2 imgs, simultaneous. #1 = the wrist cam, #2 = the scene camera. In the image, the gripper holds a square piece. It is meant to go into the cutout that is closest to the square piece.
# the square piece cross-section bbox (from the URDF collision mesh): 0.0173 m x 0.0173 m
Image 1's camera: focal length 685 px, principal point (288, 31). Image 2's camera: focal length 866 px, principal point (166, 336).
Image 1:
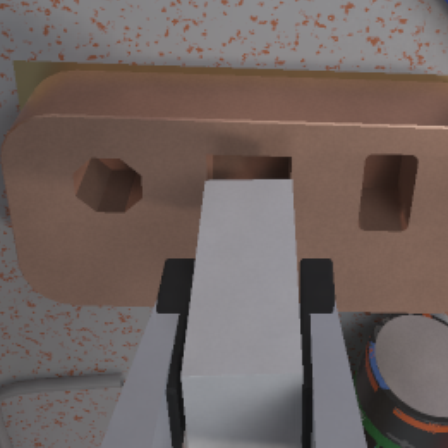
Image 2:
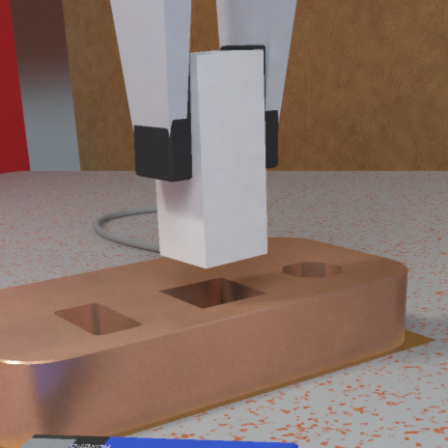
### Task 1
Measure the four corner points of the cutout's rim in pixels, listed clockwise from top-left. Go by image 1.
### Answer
(206, 154), (292, 157), (288, 223), (207, 221)

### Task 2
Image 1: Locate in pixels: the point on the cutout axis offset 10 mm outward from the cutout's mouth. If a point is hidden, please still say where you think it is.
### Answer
(246, 221)

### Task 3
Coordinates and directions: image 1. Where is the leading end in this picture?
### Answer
(249, 213)

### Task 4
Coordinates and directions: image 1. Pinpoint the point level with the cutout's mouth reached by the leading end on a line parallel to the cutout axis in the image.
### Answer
(251, 183)

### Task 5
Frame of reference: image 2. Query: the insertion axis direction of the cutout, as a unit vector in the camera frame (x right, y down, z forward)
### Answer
[0.04, 0.94, 0.33]

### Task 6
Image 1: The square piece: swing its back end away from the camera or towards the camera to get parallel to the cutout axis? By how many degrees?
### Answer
0.0°

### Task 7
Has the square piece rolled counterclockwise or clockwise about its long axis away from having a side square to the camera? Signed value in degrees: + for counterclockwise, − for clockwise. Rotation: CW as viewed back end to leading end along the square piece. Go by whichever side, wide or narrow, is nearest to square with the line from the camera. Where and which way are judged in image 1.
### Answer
2.8

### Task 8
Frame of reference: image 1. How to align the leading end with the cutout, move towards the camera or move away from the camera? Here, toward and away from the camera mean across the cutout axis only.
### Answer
Away

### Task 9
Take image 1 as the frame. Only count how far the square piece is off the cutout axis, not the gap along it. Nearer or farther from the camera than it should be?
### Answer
nearer

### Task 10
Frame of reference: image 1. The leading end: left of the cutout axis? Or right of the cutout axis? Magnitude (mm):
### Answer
Right, 0.6 mm

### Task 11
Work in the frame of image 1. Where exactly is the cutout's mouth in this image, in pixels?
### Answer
(248, 190)

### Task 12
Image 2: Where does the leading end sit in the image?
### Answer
(213, 254)

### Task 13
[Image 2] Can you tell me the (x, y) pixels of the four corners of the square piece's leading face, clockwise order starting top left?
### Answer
(160, 254), (219, 241), (267, 253), (206, 268)

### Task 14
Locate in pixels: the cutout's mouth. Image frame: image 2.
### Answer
(212, 292)

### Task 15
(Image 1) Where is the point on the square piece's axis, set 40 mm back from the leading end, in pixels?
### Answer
(244, 393)

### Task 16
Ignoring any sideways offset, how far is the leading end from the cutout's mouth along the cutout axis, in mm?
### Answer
9.5 mm

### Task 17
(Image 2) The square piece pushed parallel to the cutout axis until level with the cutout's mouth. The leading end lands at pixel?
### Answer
(214, 294)

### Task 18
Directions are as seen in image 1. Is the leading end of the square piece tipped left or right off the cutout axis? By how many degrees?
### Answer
Left, 1.1°

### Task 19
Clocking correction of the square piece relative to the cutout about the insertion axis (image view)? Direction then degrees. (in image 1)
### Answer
CW 2.5 deg

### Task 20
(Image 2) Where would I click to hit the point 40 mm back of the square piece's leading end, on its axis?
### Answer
(205, 69)
